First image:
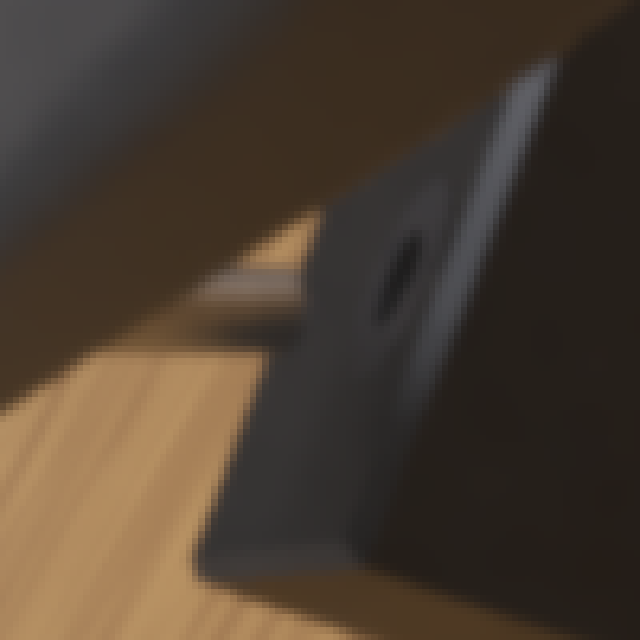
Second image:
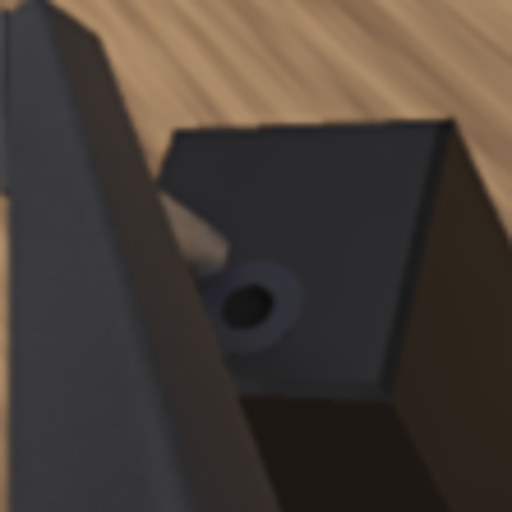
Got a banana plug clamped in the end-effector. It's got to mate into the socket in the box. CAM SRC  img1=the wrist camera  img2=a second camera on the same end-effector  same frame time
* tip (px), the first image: (297, 309)
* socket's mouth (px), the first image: (400, 278)
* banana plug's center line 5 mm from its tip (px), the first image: (188, 311)
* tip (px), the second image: (214, 259)
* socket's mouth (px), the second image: (248, 307)
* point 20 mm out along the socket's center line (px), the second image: (153, 140)
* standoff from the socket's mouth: 0.32 cm
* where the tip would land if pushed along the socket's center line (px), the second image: (229, 284)
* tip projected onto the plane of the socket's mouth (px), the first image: (366, 332)
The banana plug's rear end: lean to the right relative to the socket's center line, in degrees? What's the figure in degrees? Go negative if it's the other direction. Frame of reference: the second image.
-22
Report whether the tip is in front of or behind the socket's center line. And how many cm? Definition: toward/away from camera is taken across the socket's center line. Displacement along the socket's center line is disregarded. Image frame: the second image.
behind, 0.32 cm
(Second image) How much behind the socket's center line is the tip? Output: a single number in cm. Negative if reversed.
+0.32
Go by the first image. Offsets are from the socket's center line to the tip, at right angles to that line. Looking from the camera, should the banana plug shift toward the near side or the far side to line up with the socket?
Near side
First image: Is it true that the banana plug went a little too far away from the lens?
Yes
